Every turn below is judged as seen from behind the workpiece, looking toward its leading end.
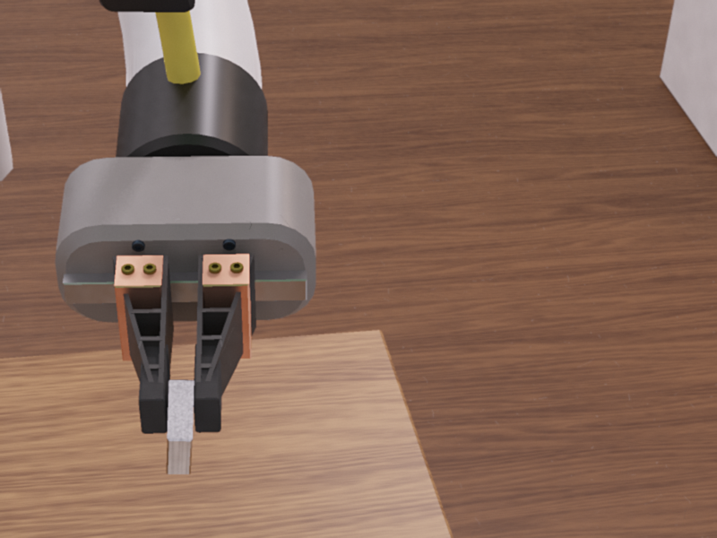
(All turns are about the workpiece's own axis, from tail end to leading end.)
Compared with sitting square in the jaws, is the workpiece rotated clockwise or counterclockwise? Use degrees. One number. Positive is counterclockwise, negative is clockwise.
+5
